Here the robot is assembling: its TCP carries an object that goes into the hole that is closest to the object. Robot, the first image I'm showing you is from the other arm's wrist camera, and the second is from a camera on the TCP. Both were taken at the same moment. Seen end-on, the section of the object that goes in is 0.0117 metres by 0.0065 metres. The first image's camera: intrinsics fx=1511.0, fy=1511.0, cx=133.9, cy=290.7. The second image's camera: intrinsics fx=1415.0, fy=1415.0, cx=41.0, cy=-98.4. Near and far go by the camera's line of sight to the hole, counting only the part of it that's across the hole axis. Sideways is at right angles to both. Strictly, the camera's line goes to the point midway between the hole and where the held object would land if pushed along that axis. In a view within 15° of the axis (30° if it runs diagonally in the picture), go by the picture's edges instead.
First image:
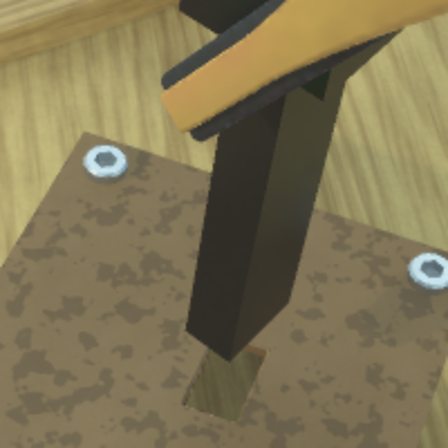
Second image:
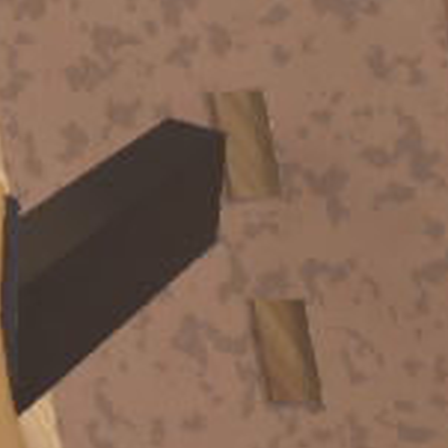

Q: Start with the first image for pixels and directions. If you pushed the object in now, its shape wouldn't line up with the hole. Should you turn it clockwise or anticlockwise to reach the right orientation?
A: Turn it anticlockwise.
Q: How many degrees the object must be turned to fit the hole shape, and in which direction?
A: 18° counterclockwise
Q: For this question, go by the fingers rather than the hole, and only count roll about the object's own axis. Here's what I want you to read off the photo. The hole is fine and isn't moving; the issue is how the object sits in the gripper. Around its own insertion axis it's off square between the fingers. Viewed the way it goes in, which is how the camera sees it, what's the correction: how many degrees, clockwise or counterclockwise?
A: 9 degrees clockwise
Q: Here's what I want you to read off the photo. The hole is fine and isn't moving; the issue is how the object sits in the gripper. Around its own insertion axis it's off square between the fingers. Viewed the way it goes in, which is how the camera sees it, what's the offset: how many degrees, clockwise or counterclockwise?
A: 9 degrees counterclockwise
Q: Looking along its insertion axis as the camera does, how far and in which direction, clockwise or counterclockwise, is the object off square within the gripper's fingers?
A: It's 9° counterclockwise off square in the fingers.
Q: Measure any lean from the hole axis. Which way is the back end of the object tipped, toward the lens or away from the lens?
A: Toward the lens
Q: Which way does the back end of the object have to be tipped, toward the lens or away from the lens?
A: Away from the lens
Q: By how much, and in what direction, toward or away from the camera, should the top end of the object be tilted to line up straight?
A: 2° away from the camera
